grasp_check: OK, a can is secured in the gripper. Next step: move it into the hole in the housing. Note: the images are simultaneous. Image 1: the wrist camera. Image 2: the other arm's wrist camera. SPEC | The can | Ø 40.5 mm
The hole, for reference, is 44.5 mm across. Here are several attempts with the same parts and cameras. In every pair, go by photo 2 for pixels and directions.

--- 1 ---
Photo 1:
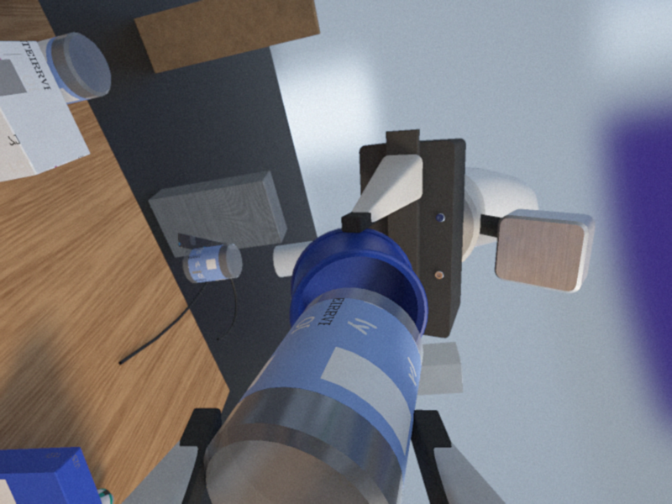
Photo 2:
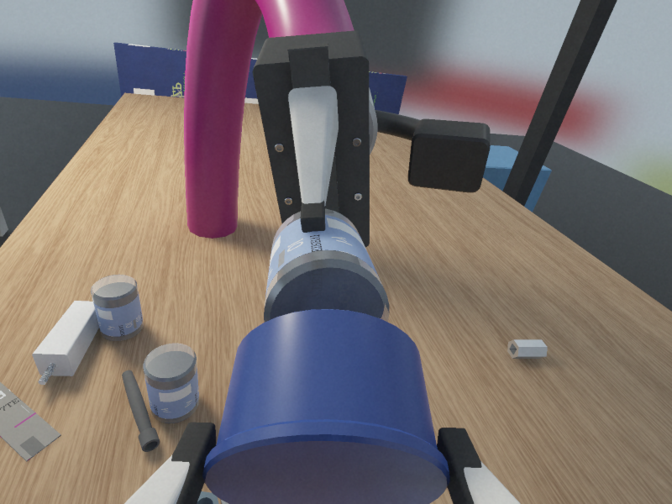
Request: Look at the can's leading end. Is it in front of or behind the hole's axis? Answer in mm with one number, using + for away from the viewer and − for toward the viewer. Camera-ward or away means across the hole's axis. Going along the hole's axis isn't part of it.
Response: 2

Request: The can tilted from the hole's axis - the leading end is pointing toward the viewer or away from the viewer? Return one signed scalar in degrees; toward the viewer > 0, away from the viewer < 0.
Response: 20

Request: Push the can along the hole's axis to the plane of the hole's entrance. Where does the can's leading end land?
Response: (327, 369)

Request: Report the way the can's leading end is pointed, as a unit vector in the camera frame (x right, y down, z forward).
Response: [0.09, 0.39, -0.92]

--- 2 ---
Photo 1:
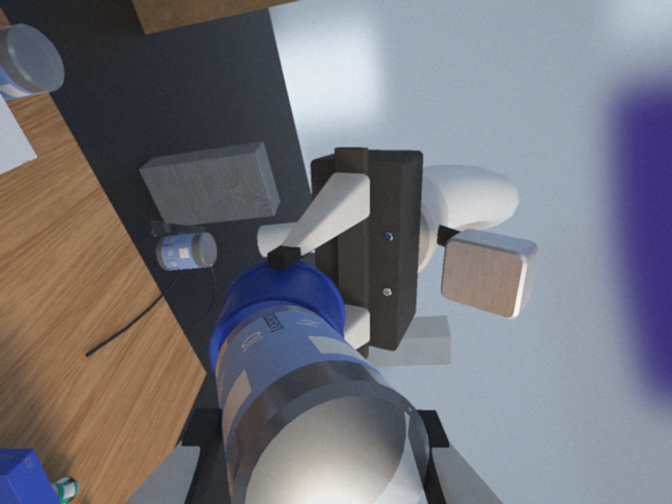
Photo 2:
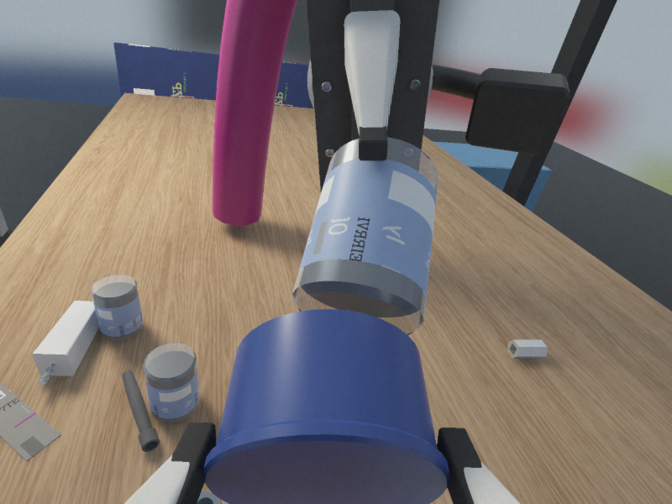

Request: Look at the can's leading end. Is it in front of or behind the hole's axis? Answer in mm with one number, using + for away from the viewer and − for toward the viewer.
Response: -2

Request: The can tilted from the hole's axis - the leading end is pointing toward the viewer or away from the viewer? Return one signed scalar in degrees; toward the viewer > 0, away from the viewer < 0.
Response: -18

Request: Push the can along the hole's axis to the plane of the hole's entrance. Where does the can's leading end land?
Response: (356, 361)

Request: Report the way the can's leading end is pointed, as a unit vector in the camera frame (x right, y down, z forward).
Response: [-0.21, 0.85, -0.48]

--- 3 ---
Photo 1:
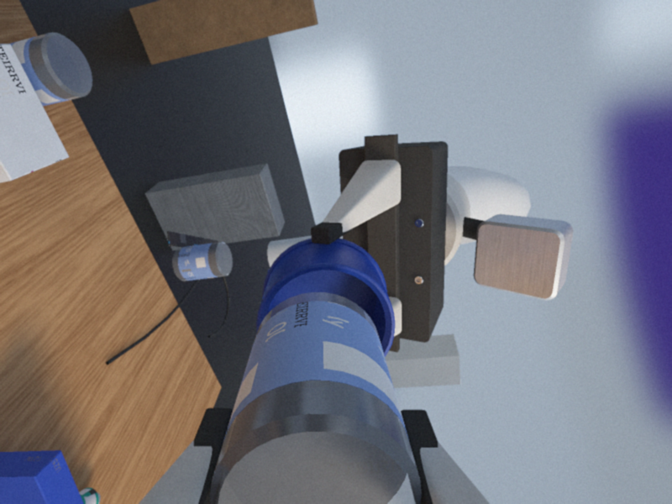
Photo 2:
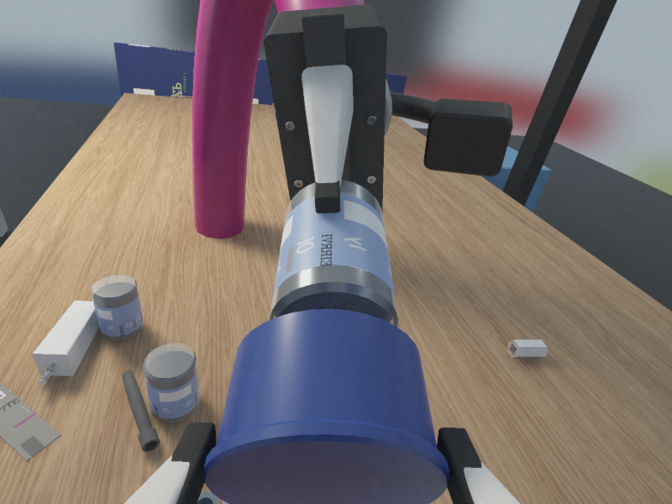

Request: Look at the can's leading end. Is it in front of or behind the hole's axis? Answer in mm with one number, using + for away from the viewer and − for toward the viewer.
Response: 3

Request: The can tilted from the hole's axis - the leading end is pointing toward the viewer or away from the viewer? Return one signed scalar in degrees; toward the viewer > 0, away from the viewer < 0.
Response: 0

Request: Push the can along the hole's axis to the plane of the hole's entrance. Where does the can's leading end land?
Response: (333, 372)

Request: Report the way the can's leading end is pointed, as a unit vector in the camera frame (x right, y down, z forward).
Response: [-0.01, 0.67, -0.74]

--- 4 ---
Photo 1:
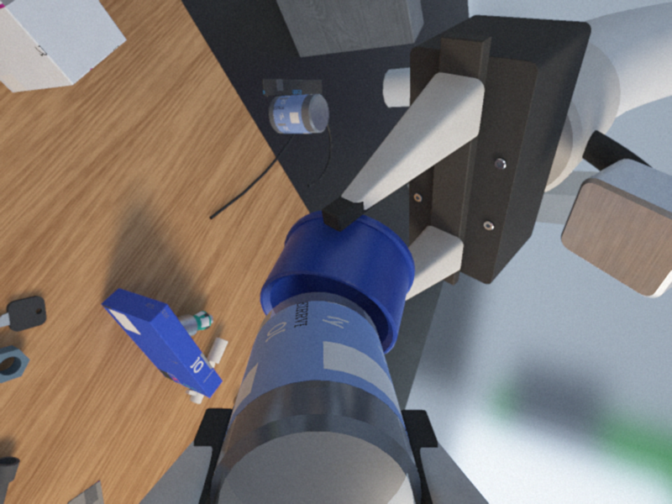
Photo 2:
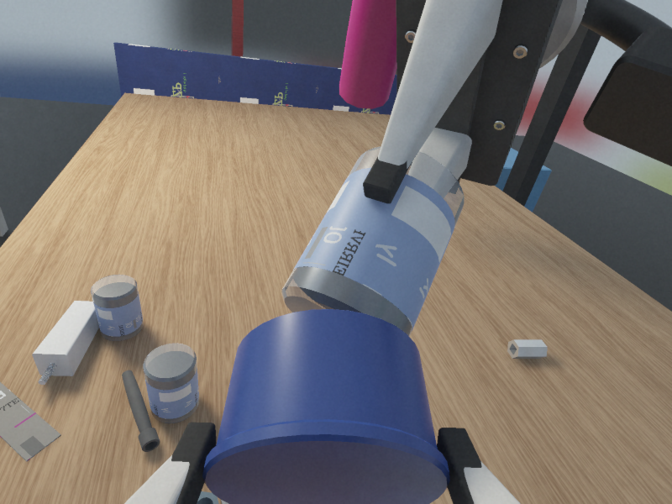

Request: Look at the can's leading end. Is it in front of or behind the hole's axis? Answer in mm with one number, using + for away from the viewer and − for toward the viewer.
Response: -1

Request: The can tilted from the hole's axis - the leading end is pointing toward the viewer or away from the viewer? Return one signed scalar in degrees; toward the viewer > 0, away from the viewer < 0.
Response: -23

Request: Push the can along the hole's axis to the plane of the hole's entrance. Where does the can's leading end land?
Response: (337, 363)

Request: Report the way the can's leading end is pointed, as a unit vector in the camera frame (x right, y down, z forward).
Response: [-0.45, 0.81, -0.38]

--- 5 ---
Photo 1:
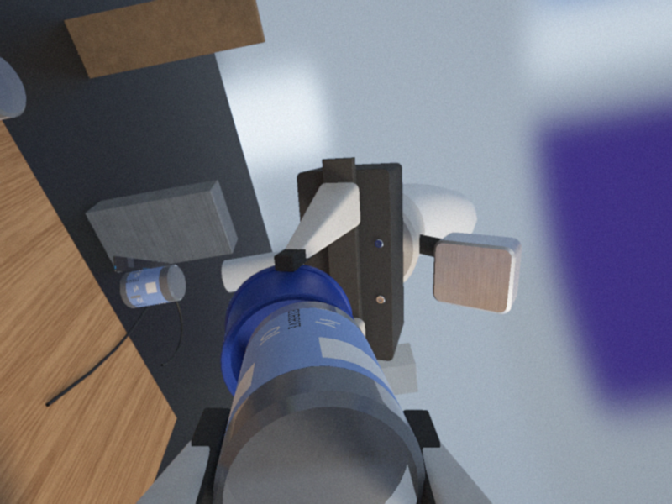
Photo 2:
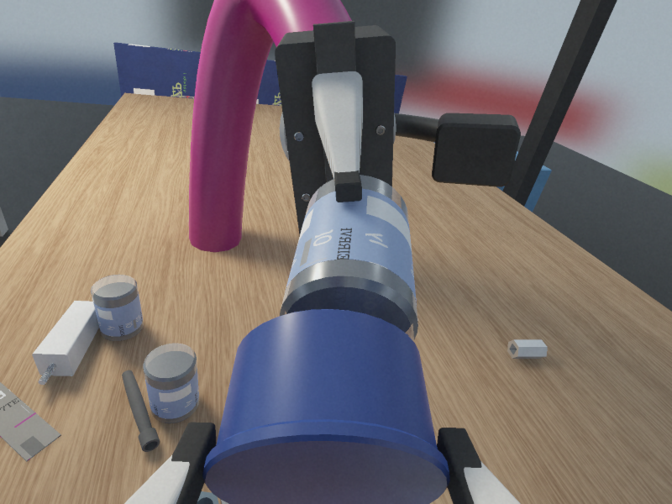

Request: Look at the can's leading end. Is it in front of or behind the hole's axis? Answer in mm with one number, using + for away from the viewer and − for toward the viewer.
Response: -4

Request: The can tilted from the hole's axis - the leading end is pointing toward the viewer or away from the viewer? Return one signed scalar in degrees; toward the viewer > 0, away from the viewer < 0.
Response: 2

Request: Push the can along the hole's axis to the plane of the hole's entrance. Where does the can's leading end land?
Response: (347, 358)

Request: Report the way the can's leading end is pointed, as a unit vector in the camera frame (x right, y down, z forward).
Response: [-0.10, 0.64, -0.76]
